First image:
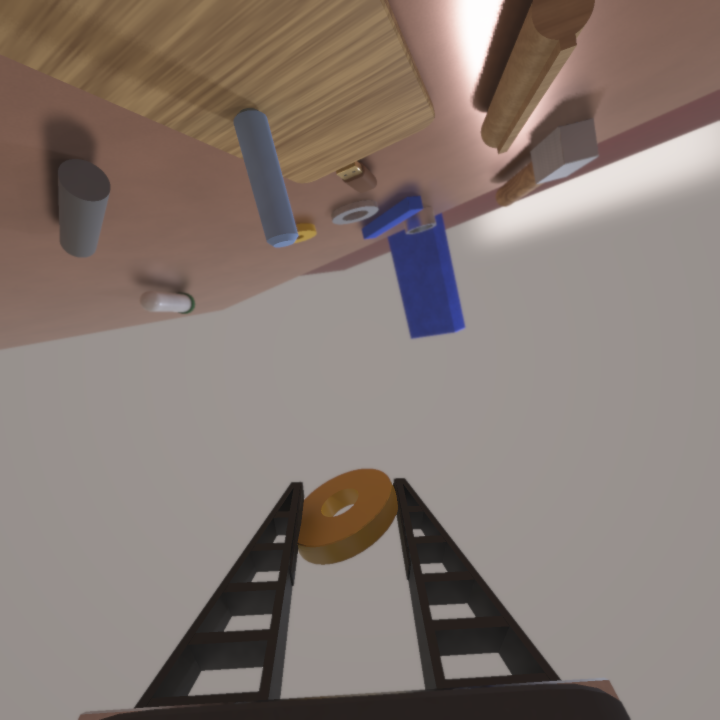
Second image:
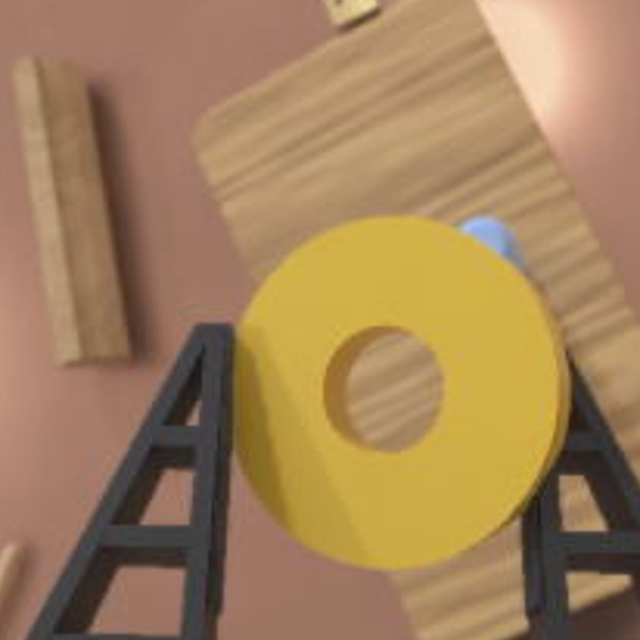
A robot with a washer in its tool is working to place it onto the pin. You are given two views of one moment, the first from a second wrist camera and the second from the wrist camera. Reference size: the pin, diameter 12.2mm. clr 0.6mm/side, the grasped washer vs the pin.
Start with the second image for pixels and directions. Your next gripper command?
Tilt the washer's back end 9° right and 2° down in the image, pivoting on its leading end. Shift the washer 0.9 mm left and 29.7 mm up in the image. Then slide it straight on.
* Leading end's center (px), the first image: (339, 501)
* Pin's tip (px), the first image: (284, 244)
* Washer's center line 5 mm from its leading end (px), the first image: (345, 514)
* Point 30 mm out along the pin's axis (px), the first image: (305, 321)
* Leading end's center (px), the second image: (402, 393)
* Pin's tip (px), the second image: (481, 246)
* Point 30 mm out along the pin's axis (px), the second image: (462, 219)
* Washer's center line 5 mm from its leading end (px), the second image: (387, 390)
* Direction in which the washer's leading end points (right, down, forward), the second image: [0.38, 0.09, 0.92]
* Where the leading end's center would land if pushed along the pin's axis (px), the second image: (487, 399)
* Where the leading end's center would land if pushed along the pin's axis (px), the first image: (261, 224)

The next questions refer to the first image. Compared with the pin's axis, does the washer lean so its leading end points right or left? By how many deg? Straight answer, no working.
Left, 9°

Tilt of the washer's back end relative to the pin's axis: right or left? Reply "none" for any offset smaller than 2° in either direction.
Right

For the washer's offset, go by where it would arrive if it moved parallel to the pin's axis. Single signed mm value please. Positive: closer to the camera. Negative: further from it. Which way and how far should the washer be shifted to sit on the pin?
-29.3

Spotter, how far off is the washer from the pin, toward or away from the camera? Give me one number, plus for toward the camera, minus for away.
+29.3 mm
